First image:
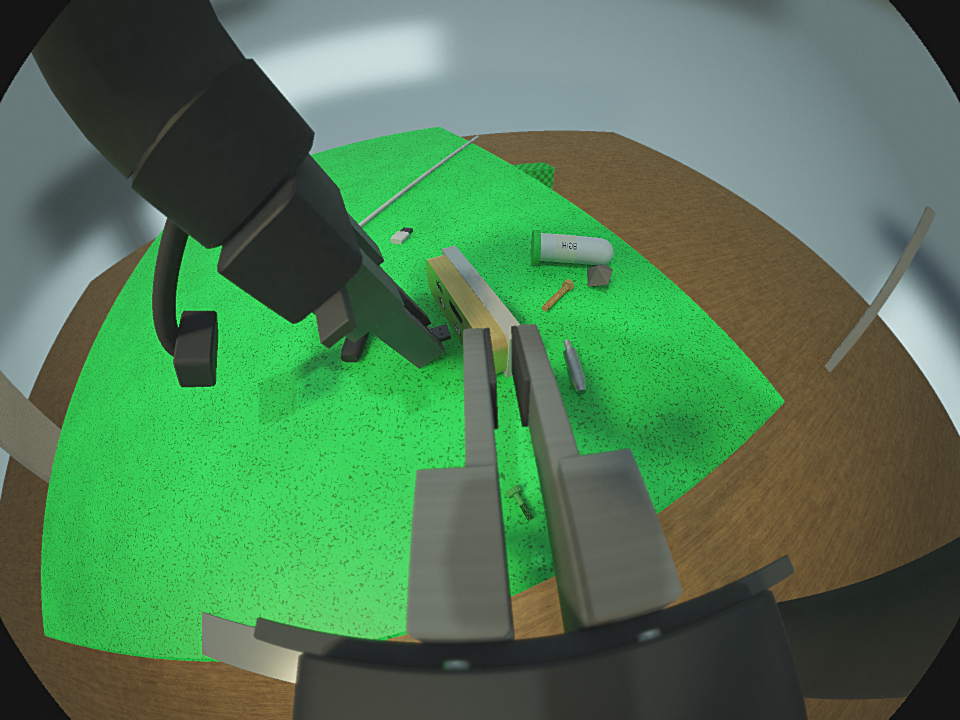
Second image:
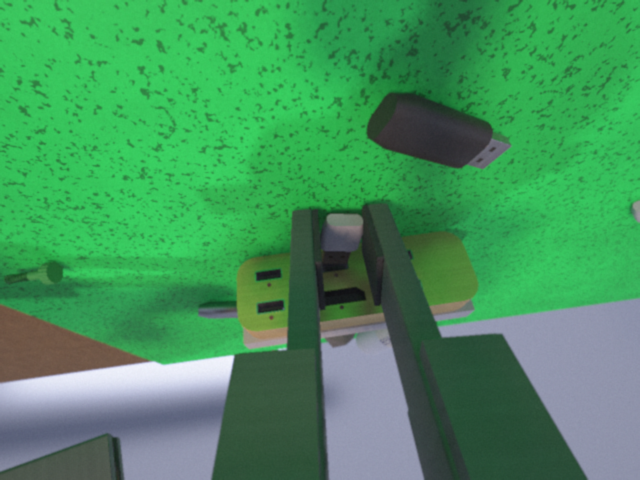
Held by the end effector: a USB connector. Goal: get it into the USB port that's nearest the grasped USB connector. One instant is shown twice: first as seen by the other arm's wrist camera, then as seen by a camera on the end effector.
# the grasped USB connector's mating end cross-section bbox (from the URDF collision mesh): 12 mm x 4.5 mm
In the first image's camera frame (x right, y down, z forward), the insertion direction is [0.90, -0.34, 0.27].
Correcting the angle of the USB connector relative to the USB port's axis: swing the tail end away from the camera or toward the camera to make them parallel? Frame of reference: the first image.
Toward

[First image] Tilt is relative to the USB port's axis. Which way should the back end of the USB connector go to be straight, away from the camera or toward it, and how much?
Toward the camera, 12 degrees.

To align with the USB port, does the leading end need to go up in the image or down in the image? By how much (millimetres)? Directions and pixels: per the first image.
0.0 mm

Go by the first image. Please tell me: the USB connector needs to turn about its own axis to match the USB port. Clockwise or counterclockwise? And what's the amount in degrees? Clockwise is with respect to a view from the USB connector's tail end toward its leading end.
4° counterclockwise

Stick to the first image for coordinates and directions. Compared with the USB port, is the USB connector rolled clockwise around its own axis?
Yes
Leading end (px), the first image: (448, 331)
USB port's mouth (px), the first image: (457, 328)
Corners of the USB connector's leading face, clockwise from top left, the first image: (446, 323), (450, 335), (451, 339), (447, 327)
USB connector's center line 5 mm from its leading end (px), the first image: (442, 333)
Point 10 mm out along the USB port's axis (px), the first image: (444, 332)
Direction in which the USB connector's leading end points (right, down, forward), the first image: [0.95, -0.30, 0.07]
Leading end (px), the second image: (334, 259)
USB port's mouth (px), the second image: (334, 265)
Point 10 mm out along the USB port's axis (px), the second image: (334, 256)
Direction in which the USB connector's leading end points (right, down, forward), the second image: [-0.11, 0.60, 0.80]
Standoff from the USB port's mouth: 6.6 mm
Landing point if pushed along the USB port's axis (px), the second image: (334, 265)
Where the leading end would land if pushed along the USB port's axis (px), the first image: (457, 328)

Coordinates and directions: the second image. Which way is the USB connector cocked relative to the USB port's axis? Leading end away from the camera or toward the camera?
Toward
